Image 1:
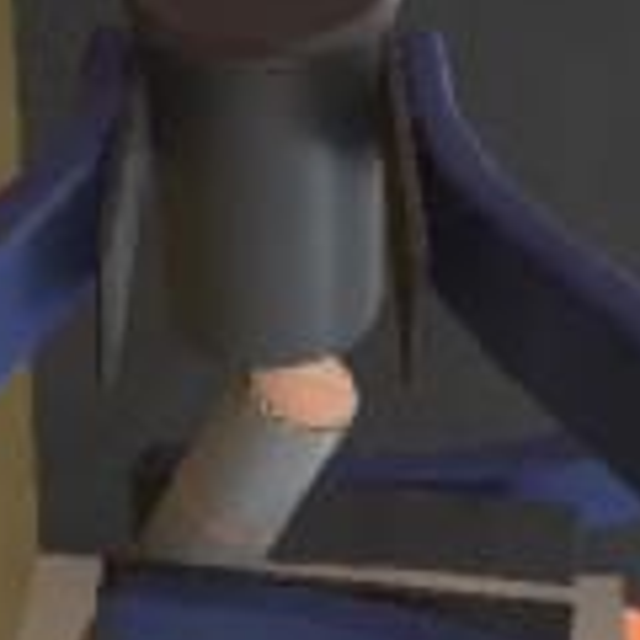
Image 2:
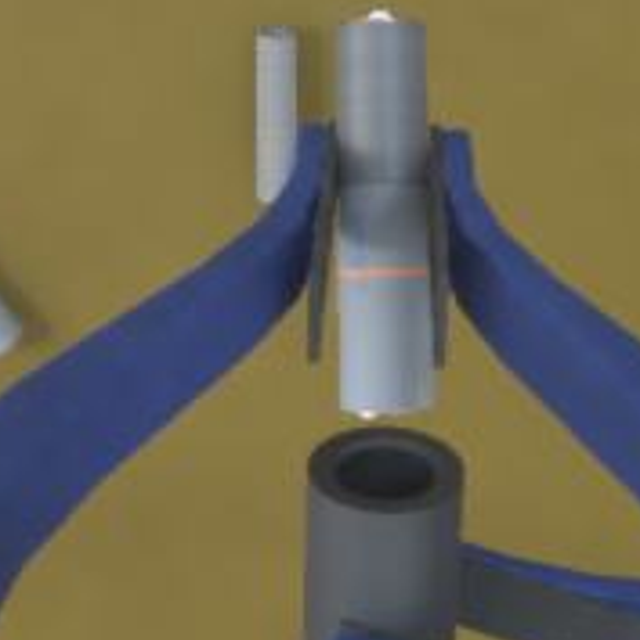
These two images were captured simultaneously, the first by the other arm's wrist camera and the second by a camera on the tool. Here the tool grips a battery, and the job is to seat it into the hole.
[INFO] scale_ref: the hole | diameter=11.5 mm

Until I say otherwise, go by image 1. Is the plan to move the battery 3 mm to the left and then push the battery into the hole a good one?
Not yet. Tilt the battery's rear end 23 degrees to the right and 8 degrees nearer to the camera, pivoting on its tip. Then make that move, and slide it straight in.
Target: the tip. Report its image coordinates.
(302, 381)
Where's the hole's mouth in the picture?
(269, 296)
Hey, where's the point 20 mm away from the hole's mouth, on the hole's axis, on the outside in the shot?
(274, 474)
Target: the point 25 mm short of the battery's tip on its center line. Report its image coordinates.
(197, 550)
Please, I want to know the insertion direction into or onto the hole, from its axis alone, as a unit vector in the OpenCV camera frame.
[-0.02, -0.86, -0.51]
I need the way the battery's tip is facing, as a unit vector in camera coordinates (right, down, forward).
[0.37, -0.73, -0.57]
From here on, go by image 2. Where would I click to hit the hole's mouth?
(386, 467)
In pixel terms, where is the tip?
(387, 410)
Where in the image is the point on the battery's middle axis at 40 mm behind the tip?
(381, 58)
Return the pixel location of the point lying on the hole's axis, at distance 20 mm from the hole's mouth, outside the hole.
(392, 312)
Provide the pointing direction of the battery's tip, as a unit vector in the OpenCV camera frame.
[0.02, 0.99, -0.11]
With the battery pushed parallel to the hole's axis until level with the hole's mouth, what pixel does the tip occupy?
(384, 480)
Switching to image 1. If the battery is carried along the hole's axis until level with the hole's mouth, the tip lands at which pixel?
(300, 297)
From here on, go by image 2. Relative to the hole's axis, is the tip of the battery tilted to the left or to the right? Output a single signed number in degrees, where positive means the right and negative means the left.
3
